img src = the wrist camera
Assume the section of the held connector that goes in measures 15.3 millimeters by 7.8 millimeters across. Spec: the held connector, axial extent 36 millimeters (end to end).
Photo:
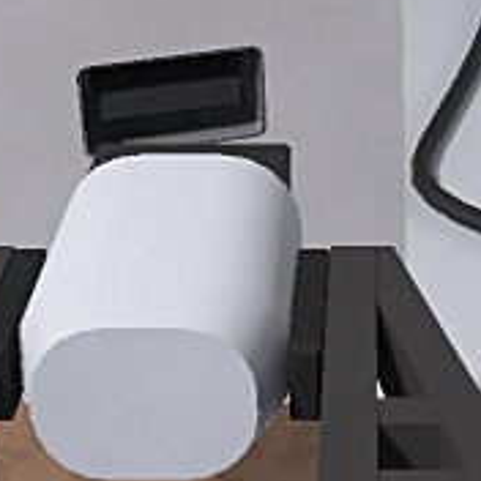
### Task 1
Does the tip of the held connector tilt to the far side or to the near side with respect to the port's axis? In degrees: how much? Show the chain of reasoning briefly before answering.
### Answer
Tip at (195, 188)
30 mm back along its center line: (155, 358)
If it were straight, that would be at (283, 385)
The difference has a component of 67.2 px to the near side
At about 12.77 px/mm, that's 67.2 / 12.77 = 5.3 mm
Its rear end leans asin(5.3 / 30) = 10° that way, so its tip points to the far side
Answer: 10° to the far side

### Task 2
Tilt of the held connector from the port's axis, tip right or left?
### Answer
Right
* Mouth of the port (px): (173, 102)
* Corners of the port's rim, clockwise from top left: (79, 70), (259, 47), (263, 132), (87, 157)
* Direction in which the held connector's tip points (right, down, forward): [0.00, -0.34, 0.94]
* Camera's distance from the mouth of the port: 16.7 cm
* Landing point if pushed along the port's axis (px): (160, 108)
